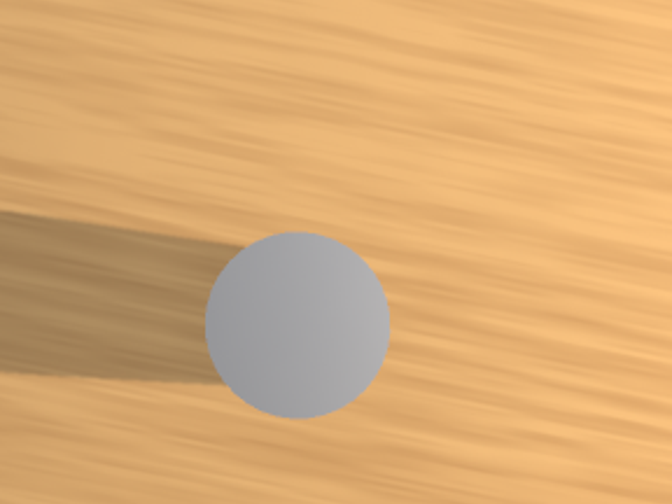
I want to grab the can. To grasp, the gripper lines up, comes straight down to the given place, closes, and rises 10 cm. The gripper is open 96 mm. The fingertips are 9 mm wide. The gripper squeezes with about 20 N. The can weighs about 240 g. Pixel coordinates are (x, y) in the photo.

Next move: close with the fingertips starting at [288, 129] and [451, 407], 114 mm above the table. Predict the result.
A finger catches its edge, and pushes it aside.
